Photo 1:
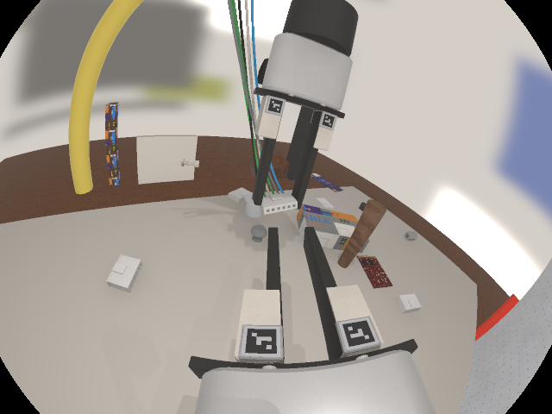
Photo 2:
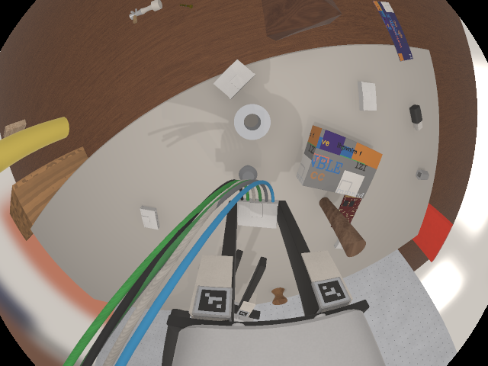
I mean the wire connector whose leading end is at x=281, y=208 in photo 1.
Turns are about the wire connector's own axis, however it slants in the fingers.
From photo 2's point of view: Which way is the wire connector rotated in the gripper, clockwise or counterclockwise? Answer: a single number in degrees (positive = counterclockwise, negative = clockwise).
-16
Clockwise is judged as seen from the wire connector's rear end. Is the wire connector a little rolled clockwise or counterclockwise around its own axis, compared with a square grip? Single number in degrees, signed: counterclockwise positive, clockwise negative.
-16
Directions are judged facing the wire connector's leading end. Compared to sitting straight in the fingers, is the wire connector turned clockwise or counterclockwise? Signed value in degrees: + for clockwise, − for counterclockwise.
-16
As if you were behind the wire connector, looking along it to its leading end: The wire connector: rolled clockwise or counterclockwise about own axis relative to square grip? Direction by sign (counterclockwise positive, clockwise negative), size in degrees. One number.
-16
